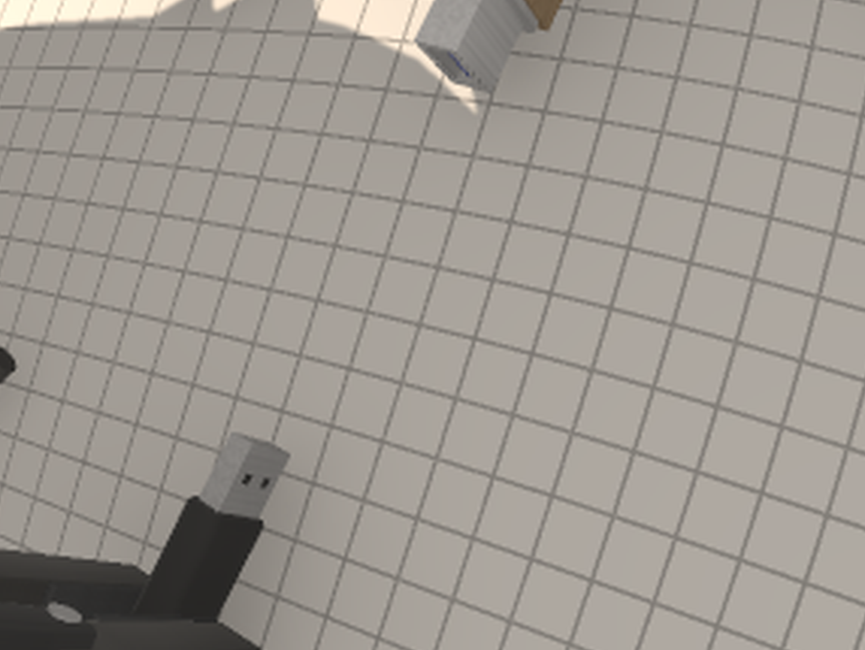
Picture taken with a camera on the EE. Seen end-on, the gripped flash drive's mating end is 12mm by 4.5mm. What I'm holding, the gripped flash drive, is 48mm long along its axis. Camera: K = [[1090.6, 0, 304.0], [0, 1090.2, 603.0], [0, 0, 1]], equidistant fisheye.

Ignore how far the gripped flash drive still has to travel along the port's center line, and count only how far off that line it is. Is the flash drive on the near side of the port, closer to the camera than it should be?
No

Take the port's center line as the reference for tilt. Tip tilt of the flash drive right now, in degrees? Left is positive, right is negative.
-3°

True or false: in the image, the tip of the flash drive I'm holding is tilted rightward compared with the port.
True

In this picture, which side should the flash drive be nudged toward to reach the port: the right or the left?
It should be nudged toward the right.
